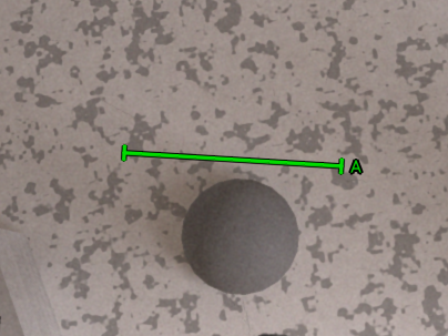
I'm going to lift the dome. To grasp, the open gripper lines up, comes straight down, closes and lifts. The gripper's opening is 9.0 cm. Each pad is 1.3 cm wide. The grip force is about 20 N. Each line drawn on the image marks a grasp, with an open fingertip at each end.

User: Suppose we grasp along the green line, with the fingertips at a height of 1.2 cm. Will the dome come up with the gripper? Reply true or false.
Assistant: false
